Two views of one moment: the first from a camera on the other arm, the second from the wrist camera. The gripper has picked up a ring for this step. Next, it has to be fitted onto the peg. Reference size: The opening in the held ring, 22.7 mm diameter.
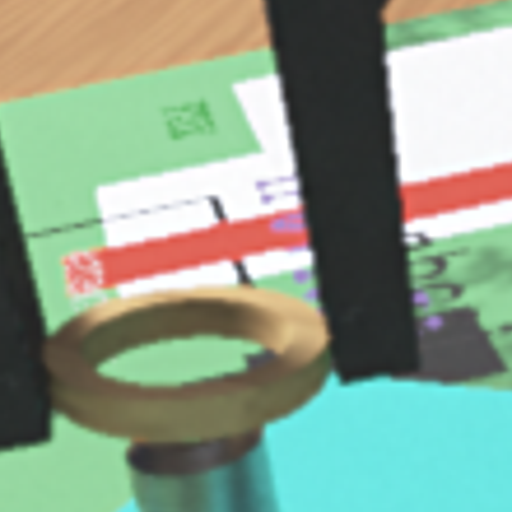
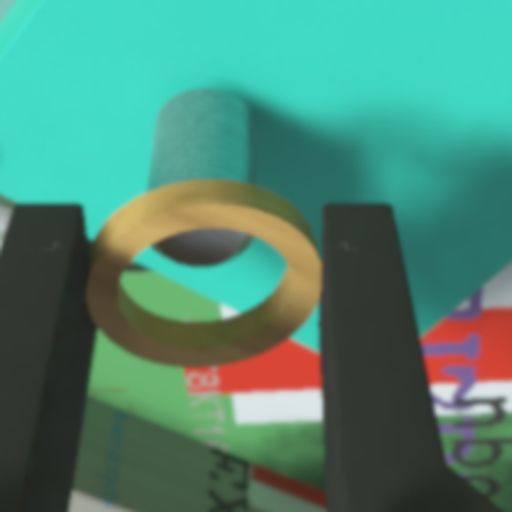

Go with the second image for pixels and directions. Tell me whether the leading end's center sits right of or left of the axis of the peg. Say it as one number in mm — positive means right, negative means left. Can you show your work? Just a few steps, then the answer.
Leading end at x=203, y=263, peg at x=198, y=237
Gap along the axis ≈ 5.3 mm
Pushed straight on, it lands at x=205, y=236
Its miss has a component of 6.9 px right
Scale that way ≈ 7.32 px/mm
Offset = 6.9 / 7.32 = 0.9 mm
Final answer: 0.9
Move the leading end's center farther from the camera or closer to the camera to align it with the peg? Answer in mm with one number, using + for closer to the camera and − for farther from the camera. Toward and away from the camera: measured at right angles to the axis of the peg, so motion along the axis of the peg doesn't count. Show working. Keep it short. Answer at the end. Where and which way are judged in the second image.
The second image: leading end at x=203, y=263, peg at x=198, y=237
The first image: leading end at x=190, y=380, peg at x=191, y=426
Let g be the gap along the axis, d the offset away from the second image's camera, and s the offset to the right in the second image
s ≈ 0.9 mm
In the second image it looks 3.4 mm out along the axis: 0.69 g + 0.72 d = 3.4
In the first image it looks 4.9 mm out along the axis: 0.91 g - 0.41 d - 0.06 s = 4.9
Solving: g = 5.3 mm, d = -0.3 mm
Final answer: -0.3
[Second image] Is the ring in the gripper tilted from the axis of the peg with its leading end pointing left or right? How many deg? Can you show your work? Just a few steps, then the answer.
Leading end at x=203, y=263
10 mm back along its center line: x=208, y=321
If it were straight, that would be at x=199, y=320
The difference has a component of 8.9 px right
At about 7.96 px/mm, that's 8.9 / 7.96 = 1.1 mm
Its tail end leans asin(1.1 / 10) = 6° that way, so its leading end points left
Final answer: left, 6°
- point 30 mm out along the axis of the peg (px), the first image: x=133, y=167
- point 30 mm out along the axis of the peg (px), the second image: x=185, y=419
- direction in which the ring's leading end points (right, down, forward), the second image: [-0.11, -0.59, 0.80]
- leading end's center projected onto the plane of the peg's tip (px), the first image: x=199, y=423
